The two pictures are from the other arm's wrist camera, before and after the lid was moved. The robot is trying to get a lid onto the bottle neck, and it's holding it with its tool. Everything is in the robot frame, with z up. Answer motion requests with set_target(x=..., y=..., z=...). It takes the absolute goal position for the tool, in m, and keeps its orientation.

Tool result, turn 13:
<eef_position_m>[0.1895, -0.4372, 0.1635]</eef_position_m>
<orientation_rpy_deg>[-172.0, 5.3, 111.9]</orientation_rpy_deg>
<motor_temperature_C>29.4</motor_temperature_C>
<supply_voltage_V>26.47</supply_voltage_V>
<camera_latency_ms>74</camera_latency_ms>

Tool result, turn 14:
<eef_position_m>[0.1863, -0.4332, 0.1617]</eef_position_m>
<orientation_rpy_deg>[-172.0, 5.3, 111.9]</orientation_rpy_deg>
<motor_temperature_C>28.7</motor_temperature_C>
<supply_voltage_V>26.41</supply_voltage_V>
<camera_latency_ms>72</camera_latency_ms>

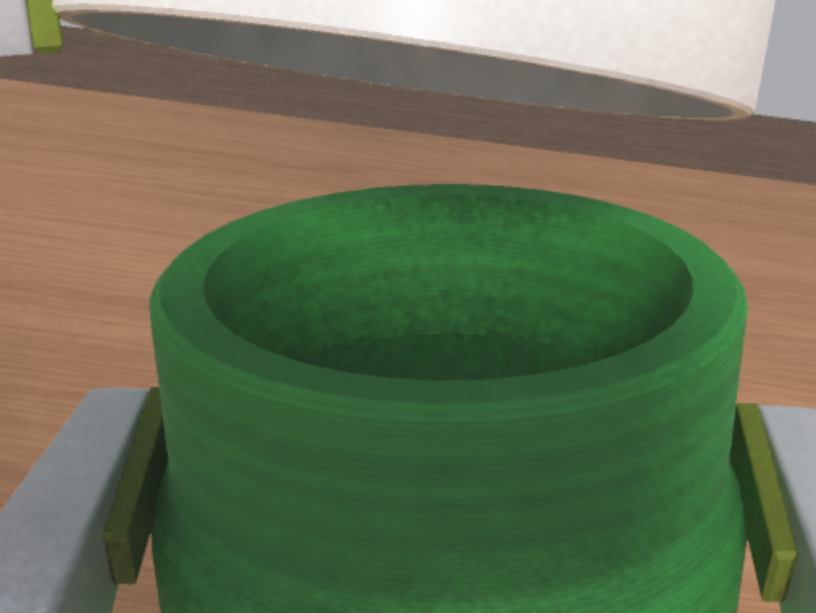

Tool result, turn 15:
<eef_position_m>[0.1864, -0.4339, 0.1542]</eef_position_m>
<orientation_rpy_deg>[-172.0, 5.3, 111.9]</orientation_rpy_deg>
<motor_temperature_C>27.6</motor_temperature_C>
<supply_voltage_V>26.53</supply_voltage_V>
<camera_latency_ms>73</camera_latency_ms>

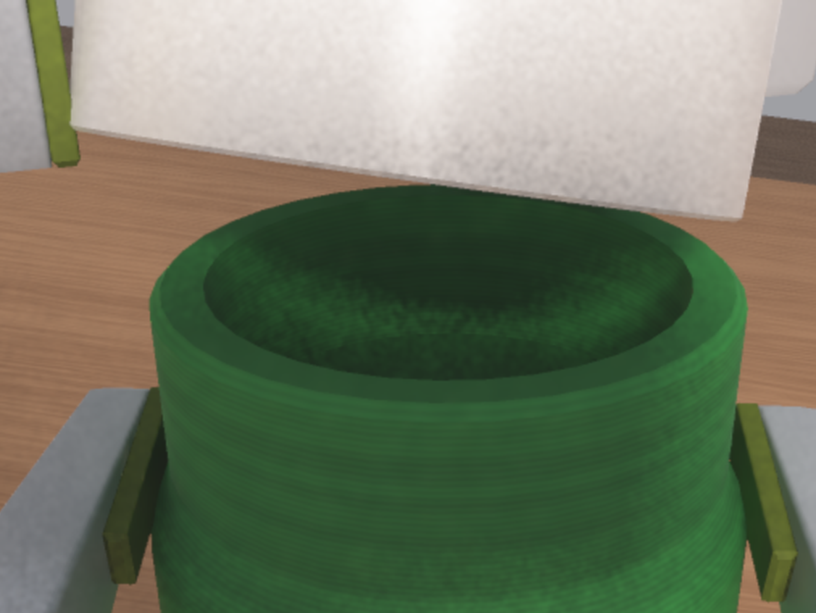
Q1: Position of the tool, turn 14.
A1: [0.1863, -0.4332, 0.1617]
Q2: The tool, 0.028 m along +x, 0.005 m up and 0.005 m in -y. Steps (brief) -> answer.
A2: Now at [0.1864, -0.4339, 0.1542]
Move by [0.0280, -0.0050, 0.0050]
x: 0.1864 + 0.0280 = 0.2144
y: -0.4339 - 0.0050 = -0.4389
z: 0.1542 + 0.0050 = 0.1592
Answer: set_target(x=0.2144, y=-0.4389, z=0.1592)
